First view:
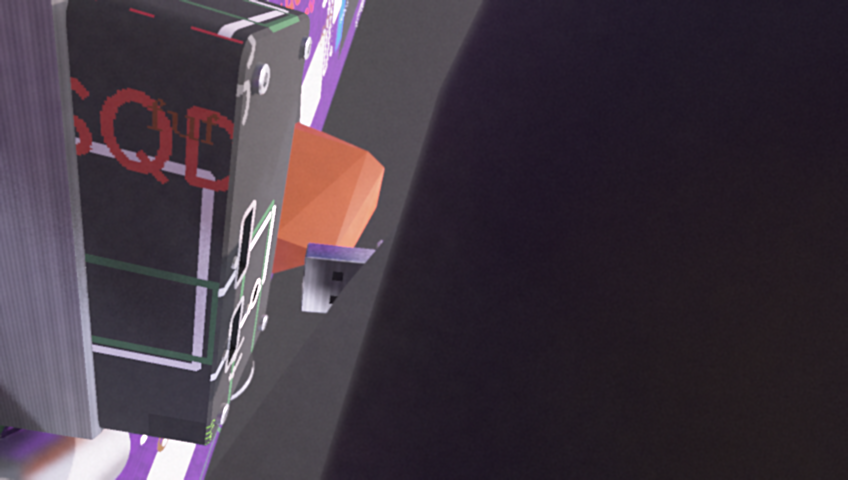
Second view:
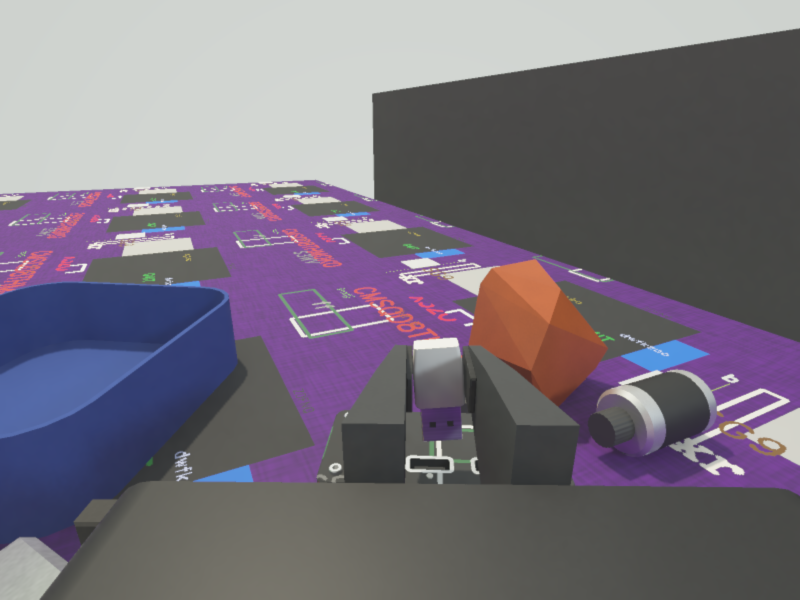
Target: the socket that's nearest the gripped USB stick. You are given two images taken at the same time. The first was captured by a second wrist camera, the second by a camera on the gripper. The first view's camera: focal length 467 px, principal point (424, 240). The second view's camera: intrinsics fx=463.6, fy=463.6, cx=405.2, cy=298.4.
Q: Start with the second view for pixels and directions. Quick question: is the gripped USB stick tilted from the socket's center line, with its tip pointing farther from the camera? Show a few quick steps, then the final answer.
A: If it were straight, the gripped USB stick would be seen about 53° from end-on
It's seen about 59° from end-on
Its rear end leans 59 - 53 = 6° farther from the camera, so its tip points closer to the camera
Answer: No

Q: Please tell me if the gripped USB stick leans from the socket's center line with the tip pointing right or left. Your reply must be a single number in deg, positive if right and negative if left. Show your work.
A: Tip at (442, 437)
30 mm back along its center line: (435, 344)
If it were straight, that would be at (445, 348)
The difference has a component of 9.7 px left
At about 3.5 px/mm, that's 9.7 / 3.5 = 2.8 mm
Its rear end leans asin(2.8 / 30) = 5° that way, so its tip points right
Answer: +5

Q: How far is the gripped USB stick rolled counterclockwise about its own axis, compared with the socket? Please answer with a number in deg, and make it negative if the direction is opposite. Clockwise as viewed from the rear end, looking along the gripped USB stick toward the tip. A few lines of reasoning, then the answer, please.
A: Across its tip, its midline runs from (422, 438) to (461, 435)
Matched to the socket, that would run from (422, 438) to (461, 436)
So it's rolled about 2° counterclockwise
Answer: +2

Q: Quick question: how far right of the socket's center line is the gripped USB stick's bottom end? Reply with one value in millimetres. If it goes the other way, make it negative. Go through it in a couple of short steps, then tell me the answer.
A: Tip at (442, 437), socket at (429, 464)
Gap along the axis ≈ 10.6 mm
Pushed straight in, it lands at (441, 465)
Its miss has a component of 11.5 px right
Scale that way ≈ 3.19 px/mm
Offset = 11.5 / 3.19 = 3.6 mm
Answer: +3.6
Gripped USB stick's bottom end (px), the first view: (303, 277)
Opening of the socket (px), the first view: (244, 244)
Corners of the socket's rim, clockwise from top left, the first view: (253, 205), (246, 266), (236, 283), (243, 219)
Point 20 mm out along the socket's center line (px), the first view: (361, 272)
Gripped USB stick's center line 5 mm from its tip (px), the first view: (332, 279)
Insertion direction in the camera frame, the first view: [-0.96, -0.24, -0.15]
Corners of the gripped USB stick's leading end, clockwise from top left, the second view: (422, 434), (461, 432), (462, 439), (422, 442)
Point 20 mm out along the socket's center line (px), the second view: (431, 409)
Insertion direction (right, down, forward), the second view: [0.00, 0.94, 0.35]
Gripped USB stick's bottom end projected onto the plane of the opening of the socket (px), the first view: (242, 263)

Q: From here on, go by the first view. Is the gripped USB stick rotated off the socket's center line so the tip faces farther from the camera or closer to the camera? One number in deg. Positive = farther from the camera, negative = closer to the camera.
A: -2

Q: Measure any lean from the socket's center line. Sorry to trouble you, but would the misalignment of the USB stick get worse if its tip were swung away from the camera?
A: No
